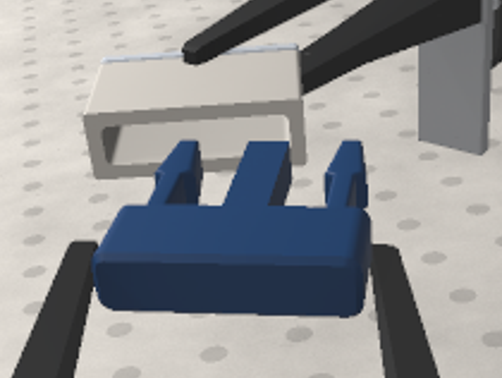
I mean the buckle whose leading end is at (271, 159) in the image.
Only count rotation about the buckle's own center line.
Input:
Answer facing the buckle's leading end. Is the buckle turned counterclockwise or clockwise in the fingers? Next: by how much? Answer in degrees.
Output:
clockwise, 6 deg
